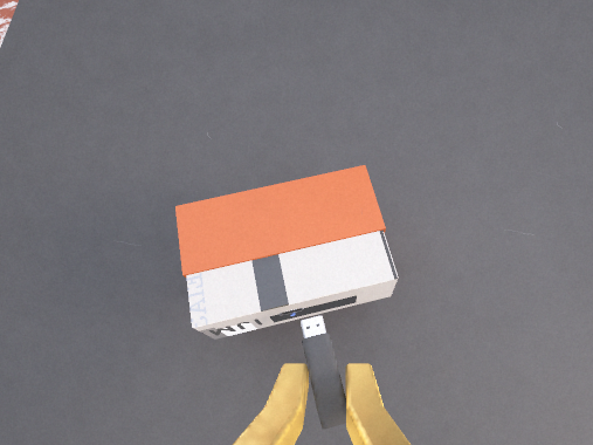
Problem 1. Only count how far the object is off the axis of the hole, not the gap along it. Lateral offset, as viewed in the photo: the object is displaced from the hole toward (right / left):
Right
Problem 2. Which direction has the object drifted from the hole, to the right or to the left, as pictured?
It has drifted to the right.
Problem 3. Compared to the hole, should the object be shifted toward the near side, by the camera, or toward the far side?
Toward the far side, 9 mm.
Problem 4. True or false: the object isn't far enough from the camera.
True
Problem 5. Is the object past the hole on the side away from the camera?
No
